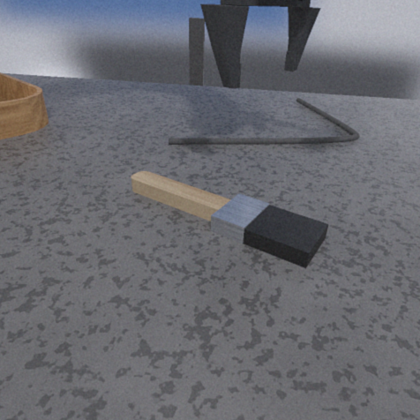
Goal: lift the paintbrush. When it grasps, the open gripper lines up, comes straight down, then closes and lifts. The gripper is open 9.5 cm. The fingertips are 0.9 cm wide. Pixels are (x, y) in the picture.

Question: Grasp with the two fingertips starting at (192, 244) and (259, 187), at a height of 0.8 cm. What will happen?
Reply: It's held firmly, and lifts cleanly.
